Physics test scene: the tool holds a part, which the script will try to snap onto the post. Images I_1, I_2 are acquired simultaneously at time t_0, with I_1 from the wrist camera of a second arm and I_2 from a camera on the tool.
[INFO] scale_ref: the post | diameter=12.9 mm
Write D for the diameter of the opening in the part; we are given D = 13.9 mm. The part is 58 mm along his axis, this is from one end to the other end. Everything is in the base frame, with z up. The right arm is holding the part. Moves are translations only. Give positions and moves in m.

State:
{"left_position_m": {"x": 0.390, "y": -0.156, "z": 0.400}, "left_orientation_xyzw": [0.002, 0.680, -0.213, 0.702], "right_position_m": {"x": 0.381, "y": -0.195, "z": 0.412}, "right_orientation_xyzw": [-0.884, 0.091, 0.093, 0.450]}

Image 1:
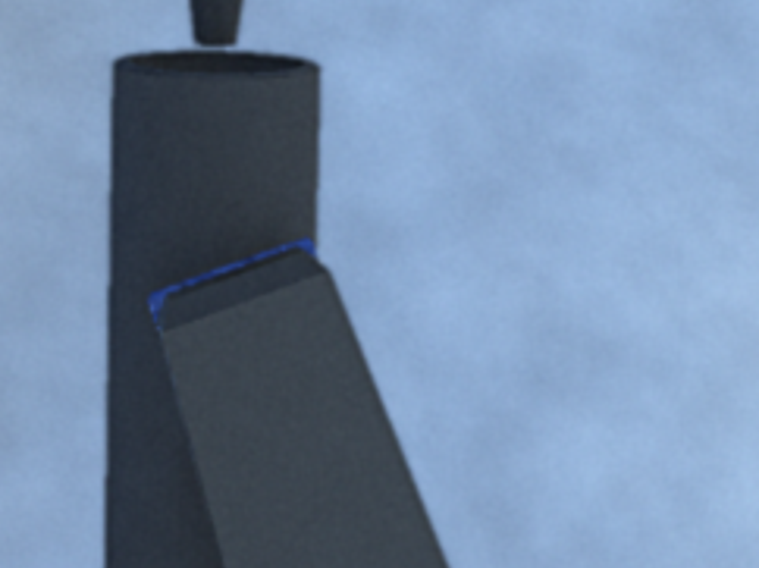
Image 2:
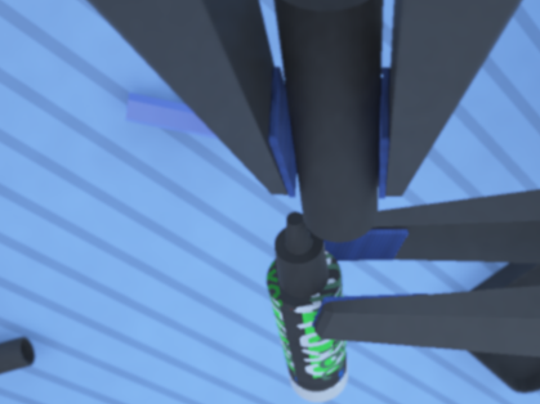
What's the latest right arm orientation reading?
[-0.884, 0.091, 0.093, 0.450]

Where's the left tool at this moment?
{"x": 0.390, "y": -0.156, "z": 0.400}
